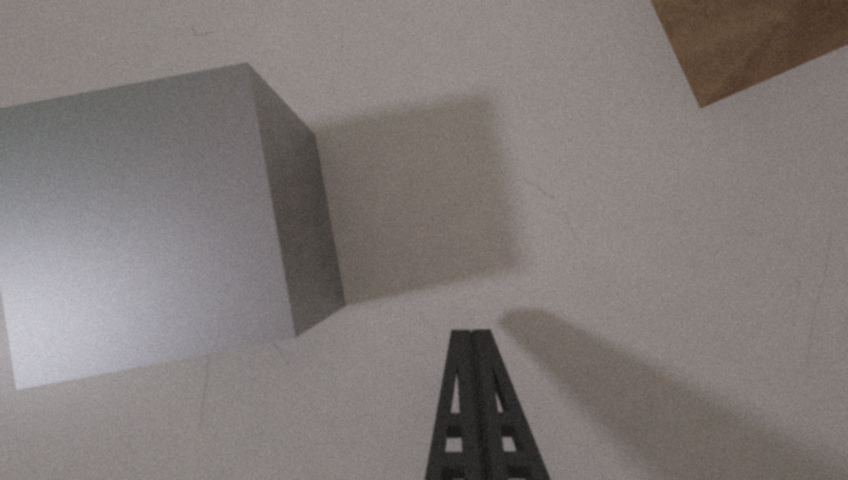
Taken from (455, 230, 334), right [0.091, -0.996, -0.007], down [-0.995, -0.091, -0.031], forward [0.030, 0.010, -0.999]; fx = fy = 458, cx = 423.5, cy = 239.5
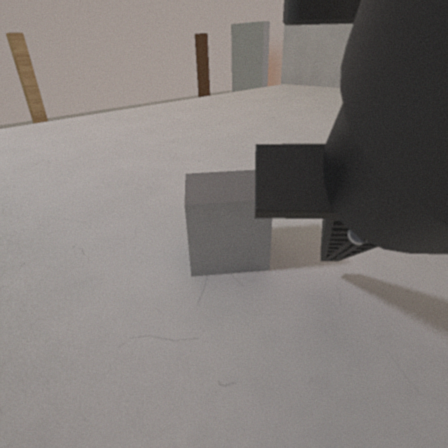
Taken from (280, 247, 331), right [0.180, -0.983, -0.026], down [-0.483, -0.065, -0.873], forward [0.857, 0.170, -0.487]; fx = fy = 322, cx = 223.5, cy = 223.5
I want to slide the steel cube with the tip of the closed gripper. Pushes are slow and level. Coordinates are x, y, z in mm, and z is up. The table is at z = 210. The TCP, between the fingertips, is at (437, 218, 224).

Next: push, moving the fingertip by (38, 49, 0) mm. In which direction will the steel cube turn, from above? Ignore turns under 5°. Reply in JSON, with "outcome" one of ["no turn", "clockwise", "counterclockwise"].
{"outcome": "counterclockwise"}
